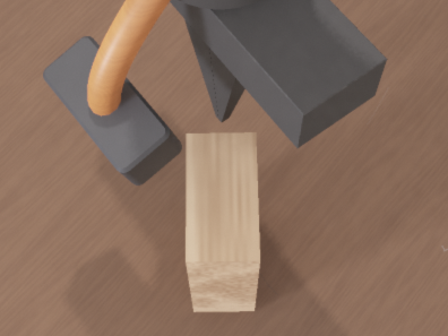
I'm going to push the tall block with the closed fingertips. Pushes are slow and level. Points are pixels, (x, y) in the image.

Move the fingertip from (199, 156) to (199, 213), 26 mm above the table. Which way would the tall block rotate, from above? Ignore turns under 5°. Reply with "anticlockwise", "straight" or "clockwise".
anticlockwise
